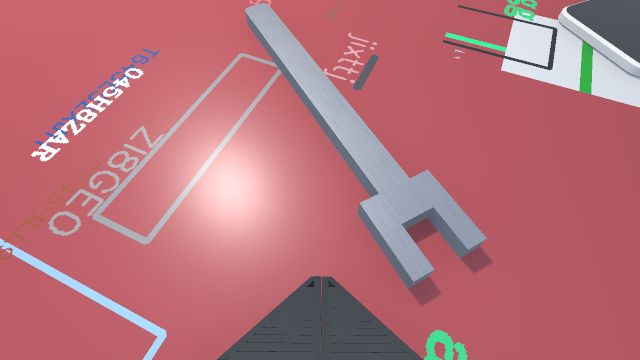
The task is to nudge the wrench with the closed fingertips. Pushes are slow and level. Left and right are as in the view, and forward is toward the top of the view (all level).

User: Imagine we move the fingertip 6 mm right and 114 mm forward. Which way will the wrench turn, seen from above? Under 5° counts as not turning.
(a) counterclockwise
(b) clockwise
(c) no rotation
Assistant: c
